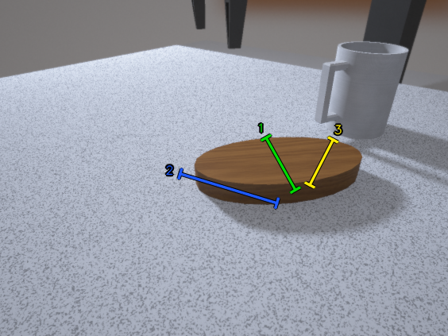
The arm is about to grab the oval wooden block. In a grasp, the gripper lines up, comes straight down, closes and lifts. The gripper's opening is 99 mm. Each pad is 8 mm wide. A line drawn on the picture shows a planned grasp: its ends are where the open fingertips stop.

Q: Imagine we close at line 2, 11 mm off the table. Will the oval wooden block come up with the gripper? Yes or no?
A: No
